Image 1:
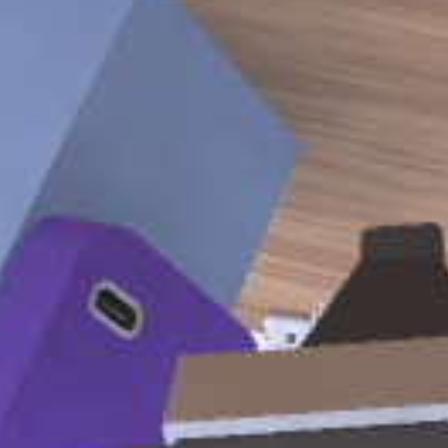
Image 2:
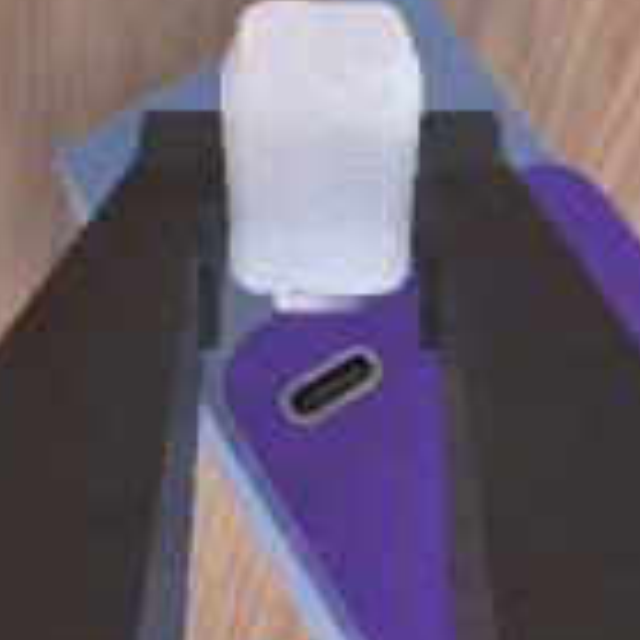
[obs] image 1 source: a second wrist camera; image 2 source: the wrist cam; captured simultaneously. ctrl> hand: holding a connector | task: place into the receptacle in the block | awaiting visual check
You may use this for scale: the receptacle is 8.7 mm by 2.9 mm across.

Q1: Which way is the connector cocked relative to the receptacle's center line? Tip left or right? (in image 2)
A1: Left

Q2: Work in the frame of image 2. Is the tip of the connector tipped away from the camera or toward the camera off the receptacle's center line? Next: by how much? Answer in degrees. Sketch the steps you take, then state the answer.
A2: Tip at [320, 298]
30 mm back along its center line: [321, 91]
If it were straight, that would be at [297, 137]
The difference has a component of 43.8 px away from the camera
At about 12.55 px/mm, that's 43.8 / 12.55 = 3.5 mm
Its back end leans asin(3.5 / 30) = 7° that way, so its tip points toward the camera
So: Toward, 7 degrees

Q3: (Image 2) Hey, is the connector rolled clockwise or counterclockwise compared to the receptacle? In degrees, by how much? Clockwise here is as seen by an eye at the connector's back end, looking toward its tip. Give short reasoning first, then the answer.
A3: Across its tip, its midline runs from [271, 298] to [368, 298]
Matched to the receptacle, that would run from [278, 321] to [361, 275]
So it's rolled about 32° clockwise
So: Clockwise, 32 degrees

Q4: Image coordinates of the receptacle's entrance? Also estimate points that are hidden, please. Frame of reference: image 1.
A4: [116, 309]

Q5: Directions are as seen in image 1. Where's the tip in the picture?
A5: [270, 341]

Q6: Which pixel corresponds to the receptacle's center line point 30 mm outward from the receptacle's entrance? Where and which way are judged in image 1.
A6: [336, 354]

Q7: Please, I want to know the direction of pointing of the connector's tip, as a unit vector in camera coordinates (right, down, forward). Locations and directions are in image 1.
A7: [-0.94, -0.10, 0.33]

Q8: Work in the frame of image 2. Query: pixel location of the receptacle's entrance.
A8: [331, 385]

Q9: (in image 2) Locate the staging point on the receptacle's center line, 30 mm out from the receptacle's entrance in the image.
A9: [313, 259]

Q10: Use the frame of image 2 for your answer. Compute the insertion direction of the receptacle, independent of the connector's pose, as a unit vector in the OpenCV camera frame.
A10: [0.04, 0.54, 0.84]

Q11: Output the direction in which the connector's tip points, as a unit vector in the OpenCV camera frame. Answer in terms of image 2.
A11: [-0.02, 0.64, 0.77]

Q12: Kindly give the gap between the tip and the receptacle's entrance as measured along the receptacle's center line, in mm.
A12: 21.5 mm

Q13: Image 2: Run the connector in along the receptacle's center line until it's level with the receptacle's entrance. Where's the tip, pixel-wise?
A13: [332, 384]

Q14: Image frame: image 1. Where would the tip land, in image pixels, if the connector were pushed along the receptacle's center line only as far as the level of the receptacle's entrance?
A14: [117, 310]
